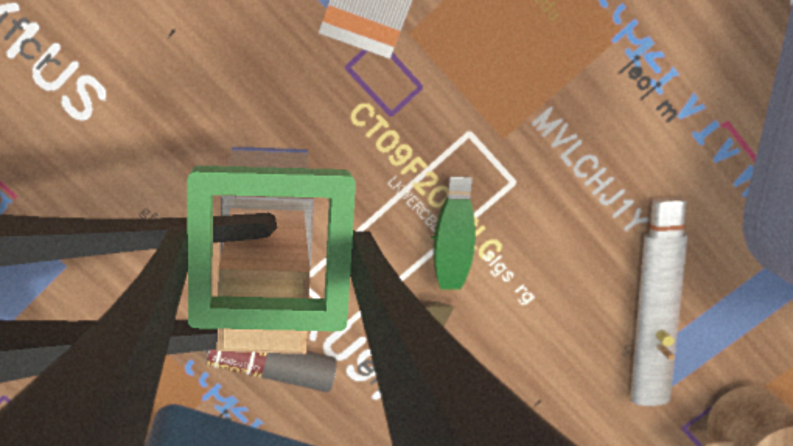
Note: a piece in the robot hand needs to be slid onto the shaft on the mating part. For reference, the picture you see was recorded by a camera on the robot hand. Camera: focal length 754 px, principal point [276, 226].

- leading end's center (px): [269, 243]
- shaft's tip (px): [262, 315]
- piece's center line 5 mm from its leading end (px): [269, 251]
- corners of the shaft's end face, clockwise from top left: [224, 278], [303, 280], [299, 351], [223, 348]
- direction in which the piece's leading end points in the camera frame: [-0.01, -0.27, 0.96]
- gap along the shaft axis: 1.4 mm
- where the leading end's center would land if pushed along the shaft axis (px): [269, 241]
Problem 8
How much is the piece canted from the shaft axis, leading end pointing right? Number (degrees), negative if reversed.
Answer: 0
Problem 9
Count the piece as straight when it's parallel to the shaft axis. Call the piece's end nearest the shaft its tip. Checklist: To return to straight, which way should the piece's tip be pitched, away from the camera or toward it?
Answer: The tip should be pitched 3° toward the camera.
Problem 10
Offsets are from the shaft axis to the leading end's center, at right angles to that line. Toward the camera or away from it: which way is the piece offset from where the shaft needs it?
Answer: Toward
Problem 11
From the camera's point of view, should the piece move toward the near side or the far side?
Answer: Toward the far side.
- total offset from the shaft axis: 16.2 mm
